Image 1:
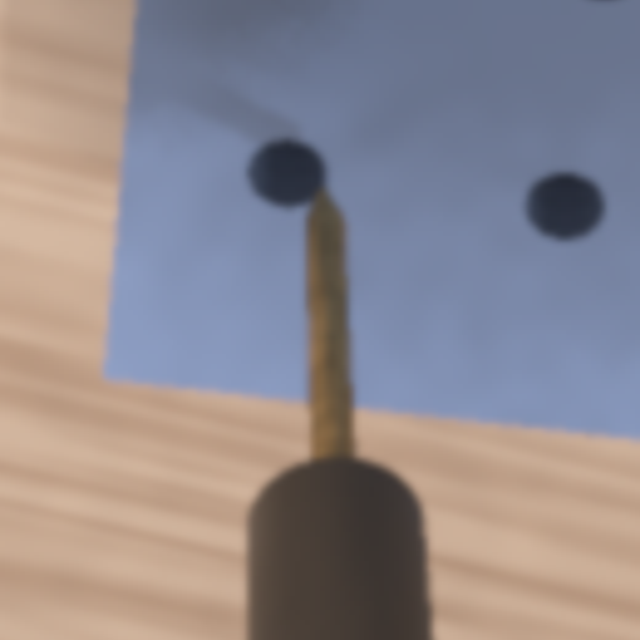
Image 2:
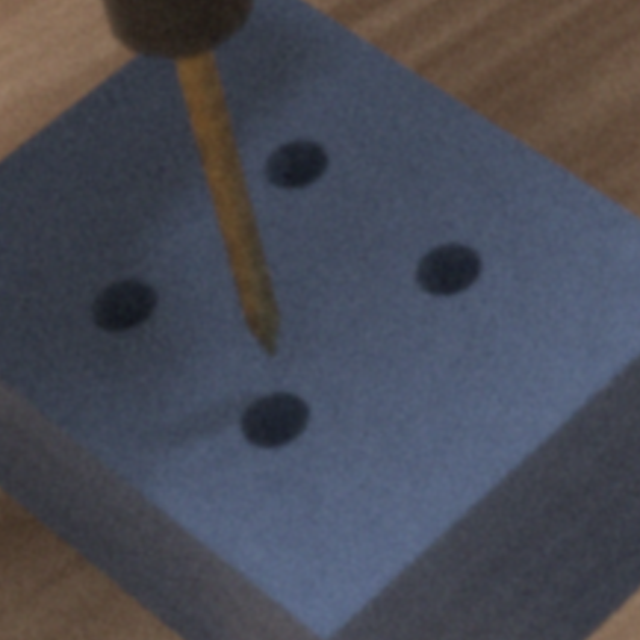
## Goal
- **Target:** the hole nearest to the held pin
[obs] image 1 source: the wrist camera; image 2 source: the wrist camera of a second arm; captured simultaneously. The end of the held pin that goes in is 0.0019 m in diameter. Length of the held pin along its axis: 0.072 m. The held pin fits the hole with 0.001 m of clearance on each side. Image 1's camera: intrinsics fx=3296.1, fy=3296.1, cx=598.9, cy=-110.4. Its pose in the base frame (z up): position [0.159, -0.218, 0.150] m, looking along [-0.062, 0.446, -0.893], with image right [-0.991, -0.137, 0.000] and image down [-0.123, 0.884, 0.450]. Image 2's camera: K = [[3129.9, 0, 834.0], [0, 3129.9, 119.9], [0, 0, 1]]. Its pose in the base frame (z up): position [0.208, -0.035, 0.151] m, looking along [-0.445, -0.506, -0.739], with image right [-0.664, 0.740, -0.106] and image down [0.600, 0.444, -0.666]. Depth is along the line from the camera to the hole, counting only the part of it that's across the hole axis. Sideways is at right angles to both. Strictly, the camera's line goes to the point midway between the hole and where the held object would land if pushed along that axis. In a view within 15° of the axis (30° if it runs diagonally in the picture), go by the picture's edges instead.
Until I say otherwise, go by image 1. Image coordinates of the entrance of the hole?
(287, 173)

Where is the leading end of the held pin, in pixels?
(323, 188)

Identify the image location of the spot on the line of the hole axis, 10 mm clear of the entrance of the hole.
(268, 293)

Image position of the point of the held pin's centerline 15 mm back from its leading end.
(330, 379)

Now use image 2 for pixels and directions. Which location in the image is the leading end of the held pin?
(272, 355)

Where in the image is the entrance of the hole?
(274, 419)

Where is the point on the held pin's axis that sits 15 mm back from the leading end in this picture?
(220, 157)

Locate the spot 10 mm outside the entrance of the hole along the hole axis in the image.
(229, 305)

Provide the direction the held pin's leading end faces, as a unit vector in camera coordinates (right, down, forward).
[0.05, 0.72, 0.69]

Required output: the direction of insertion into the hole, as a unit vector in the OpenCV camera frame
[0.11, 0.67, 0.74]

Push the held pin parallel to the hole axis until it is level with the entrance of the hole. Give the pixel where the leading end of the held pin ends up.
(284, 387)

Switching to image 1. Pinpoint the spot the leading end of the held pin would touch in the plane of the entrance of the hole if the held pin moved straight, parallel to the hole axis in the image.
(328, 156)

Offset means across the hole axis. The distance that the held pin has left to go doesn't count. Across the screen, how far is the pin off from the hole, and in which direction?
1.8 mm to the right

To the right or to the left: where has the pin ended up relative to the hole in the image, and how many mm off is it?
To the right, 1.8 mm

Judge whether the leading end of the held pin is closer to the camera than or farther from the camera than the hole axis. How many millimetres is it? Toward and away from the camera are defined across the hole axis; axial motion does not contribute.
1.3 mm closer

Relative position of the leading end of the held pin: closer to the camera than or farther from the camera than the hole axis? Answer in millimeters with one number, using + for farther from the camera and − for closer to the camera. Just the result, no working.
-1.3

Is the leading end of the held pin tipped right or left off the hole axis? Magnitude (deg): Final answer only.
5° left

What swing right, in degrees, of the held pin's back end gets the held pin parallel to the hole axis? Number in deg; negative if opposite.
-5

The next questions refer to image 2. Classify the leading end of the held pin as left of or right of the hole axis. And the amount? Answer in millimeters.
1.1 mm right

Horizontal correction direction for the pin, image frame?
left
